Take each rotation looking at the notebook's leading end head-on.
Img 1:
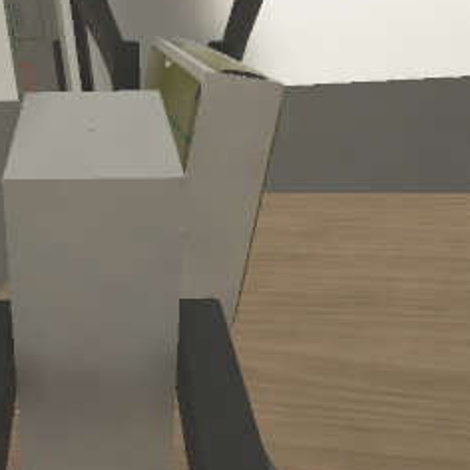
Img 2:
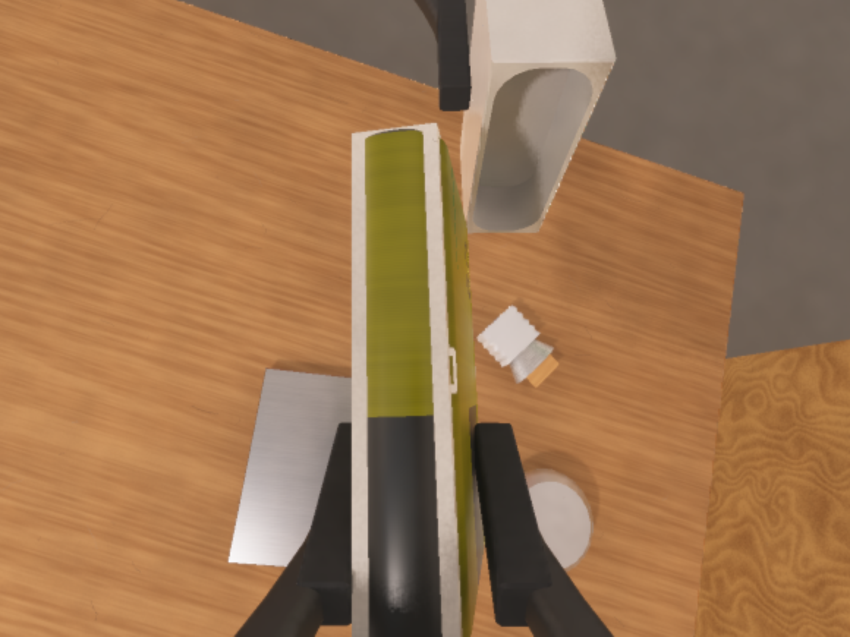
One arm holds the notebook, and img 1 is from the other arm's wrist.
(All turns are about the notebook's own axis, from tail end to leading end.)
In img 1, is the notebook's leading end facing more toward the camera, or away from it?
Toward
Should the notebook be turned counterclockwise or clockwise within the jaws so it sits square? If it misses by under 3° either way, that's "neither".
Counterclockwise
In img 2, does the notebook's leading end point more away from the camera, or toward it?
Away
